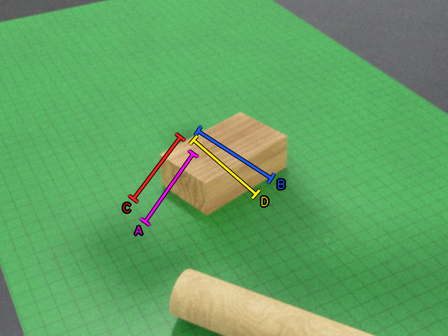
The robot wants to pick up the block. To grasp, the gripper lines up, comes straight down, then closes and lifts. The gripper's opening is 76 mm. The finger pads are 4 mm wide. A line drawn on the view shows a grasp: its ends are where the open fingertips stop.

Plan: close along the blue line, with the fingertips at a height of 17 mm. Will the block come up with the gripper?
Yes.
